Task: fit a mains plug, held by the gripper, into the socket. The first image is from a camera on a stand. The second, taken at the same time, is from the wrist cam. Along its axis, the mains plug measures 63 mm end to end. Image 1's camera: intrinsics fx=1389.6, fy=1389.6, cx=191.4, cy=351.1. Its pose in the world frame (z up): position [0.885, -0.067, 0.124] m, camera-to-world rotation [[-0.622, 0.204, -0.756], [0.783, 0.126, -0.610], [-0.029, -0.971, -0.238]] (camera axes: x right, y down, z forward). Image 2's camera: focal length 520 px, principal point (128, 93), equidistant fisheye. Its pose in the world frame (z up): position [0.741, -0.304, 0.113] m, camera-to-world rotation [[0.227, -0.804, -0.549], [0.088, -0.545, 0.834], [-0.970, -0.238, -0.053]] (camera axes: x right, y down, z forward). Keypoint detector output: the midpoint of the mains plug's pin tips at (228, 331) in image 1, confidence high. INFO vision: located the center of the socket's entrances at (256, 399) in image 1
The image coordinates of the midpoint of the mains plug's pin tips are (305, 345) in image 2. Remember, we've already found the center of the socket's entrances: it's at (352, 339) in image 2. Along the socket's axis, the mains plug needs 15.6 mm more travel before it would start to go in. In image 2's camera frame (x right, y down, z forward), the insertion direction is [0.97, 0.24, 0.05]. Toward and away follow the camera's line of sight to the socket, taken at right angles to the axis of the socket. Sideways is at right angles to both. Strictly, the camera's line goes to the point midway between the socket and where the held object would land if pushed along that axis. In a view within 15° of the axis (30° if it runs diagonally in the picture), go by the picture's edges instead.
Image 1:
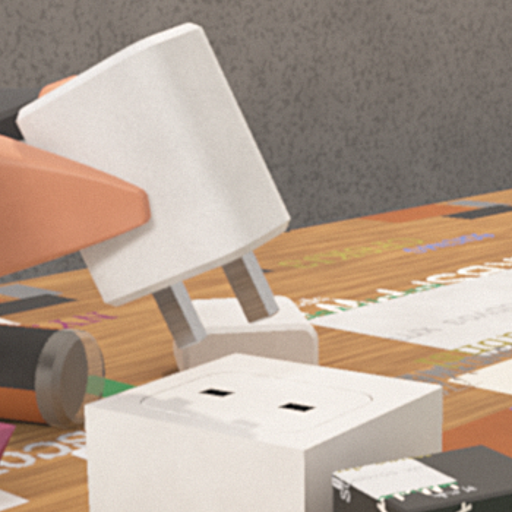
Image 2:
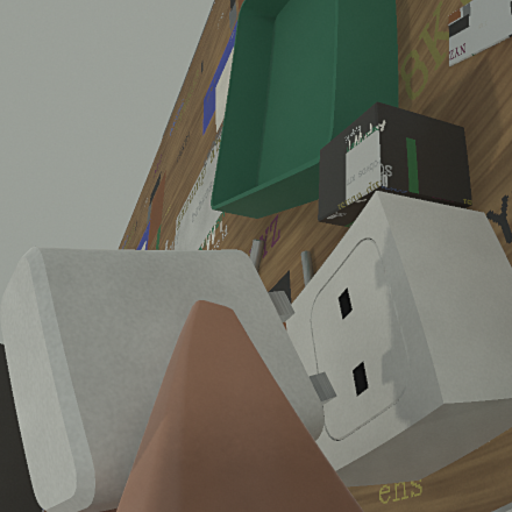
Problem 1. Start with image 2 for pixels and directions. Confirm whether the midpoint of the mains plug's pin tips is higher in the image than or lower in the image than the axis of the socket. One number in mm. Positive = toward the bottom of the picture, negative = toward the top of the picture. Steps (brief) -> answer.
Leading end at (305, 345), socket at (352, 339)
Gap along the axis ≈ 15.6 mm
Pushed straight in, it lands at (362, 350)
Its miss has a component of 9.7 px toward the bottom of the picture
Scale that way ≈ 4.1 px/mm
Offset = 9.7 / 4.1 = 2.4 mm
Answer: 2.4
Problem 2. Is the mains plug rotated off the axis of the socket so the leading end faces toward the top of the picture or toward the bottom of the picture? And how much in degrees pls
12 degrees up
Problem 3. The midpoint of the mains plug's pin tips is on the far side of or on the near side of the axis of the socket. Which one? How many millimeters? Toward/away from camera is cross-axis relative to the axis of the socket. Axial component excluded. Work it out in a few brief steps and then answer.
Image 2: leading end at (305, 345), socket at (352, 339)
Image 1: leading end at (228, 331), socket at (256, 399)
Let g be the gap along the axis, d the offset away from image 2's camera, and s the offset downward in image 2
s ≈ 2.4 mm
In image 2 it looks 10.3 mm out along the axis: 0.84 g + 0.54 d - 0.01 s = 10.3
In image 1 it looks -5.7 mm across the axis (right is positive): 0.93 d - 0.36 s = -5.7
Solving: g = 15.6 mm, d = -5.2 mm
Answer: 5.2 mm to the near side
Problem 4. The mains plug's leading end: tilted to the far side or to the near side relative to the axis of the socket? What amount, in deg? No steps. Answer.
21 degrees to the far side
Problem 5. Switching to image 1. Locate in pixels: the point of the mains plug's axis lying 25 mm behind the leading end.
(179, 228)
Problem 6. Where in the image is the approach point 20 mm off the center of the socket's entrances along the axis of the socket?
(254, 311)
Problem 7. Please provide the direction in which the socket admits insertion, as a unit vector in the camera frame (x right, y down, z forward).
[0.03, 0.97, 0.24]
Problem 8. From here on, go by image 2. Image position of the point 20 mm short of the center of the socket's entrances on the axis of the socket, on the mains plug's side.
(280, 332)
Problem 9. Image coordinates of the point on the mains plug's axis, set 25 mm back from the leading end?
(219, 363)
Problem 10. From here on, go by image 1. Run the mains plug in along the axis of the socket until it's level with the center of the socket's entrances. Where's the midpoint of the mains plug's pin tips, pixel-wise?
(230, 399)
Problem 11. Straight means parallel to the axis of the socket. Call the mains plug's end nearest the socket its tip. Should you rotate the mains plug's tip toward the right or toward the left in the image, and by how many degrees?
Toward the left, 24°
